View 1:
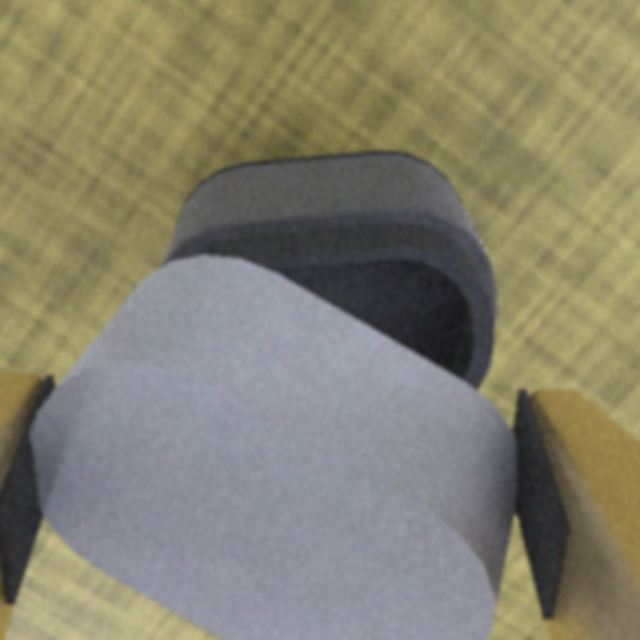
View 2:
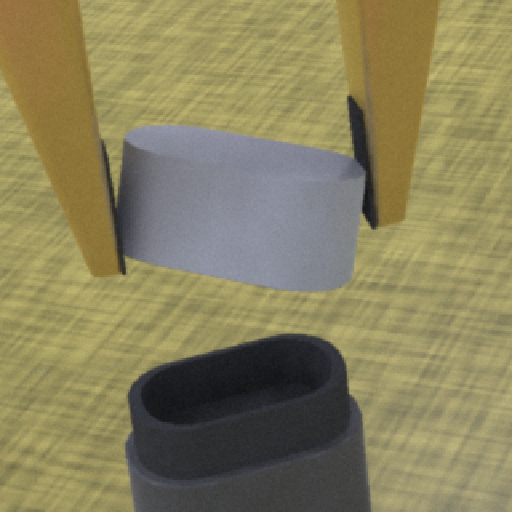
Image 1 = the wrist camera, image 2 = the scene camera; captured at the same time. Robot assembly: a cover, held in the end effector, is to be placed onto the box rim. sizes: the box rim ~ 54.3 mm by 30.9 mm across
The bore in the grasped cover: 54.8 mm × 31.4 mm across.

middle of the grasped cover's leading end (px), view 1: [313, 418]
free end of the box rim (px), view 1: [325, 346]
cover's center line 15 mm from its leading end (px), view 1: [281, 486]
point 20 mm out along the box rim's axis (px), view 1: [327, 395]
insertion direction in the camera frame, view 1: [0.00, -0.42, 0.91]
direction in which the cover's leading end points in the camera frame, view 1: [0.26, -0.57, 0.78]
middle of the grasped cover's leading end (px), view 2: [232, 258]
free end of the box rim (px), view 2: [236, 380]
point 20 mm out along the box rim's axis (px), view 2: [227, 311]
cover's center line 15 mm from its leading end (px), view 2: [239, 197]
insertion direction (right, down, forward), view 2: [0.11, 0.90, 0.41]
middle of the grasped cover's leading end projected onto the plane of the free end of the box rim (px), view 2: [248, 386]
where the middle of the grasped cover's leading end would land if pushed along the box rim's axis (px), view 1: [311, 326]
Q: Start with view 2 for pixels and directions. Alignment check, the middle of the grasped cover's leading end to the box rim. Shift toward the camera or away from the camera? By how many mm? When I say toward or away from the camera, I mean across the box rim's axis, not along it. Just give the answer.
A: away, 3.1 mm
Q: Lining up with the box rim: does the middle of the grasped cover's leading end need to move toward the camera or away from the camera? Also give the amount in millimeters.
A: away, 3.1 mm
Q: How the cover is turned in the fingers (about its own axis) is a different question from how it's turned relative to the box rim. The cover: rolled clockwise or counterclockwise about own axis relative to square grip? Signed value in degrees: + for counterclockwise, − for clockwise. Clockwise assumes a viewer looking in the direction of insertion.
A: -24
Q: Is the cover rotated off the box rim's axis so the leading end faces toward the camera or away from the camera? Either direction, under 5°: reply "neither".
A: toward
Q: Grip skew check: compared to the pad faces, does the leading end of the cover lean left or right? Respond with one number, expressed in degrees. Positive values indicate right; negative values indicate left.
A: -15
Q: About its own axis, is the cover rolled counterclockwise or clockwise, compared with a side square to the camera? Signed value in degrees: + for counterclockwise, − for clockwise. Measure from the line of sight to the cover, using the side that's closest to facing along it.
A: -14
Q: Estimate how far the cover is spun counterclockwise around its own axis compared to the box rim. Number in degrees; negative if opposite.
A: -32
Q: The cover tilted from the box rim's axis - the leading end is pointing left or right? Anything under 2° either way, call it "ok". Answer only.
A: left
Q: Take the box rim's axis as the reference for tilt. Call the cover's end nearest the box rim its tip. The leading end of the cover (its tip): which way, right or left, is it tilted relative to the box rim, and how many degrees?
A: Left, 14°
